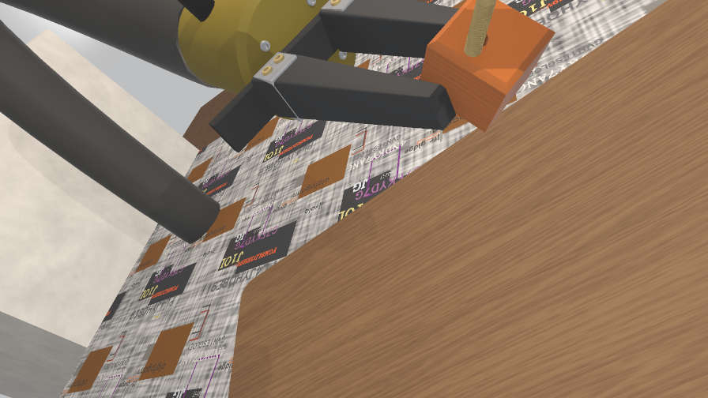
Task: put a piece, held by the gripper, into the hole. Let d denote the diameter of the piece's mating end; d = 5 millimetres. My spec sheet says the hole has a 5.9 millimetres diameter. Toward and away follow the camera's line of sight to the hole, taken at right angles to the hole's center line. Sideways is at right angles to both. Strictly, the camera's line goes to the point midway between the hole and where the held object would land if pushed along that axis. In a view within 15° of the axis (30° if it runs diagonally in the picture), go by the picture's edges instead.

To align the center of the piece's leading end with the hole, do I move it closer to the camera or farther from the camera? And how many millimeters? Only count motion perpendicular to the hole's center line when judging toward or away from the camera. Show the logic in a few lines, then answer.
Tip at [472, 50], hole at [478, 38]
Gap along the axis ≈ 0.3 mm
Pushed straight in, it lands at [472, 51]
Its miss has a component of 14.1 px closer to the camera
Scale that way ≈ 2.85 px/mm
Offset = 14.1 / 2.85 = 4.9 mm
Answer: 4.9 mm farther
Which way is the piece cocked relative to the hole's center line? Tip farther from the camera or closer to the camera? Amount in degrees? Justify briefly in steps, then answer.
Tip at [472, 50]
10 mm back along its center line: [479, 24]
If it were straight, that would be at [481, 26]
The difference has a component of 2.0 px farther from the camera
At about 3.06 px/mm, that's 2.0 / 3.06 = 0.7 mm
Its rear end leans asin(0.7 / 10) = 4° that way, so its tip points closer to the camera
Answer: 4° closer
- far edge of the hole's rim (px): [481, 31]
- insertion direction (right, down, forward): [0.03, 0.31, 0.95]
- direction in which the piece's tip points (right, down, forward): [0.06, 0.39, 0.92]
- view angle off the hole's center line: 41°
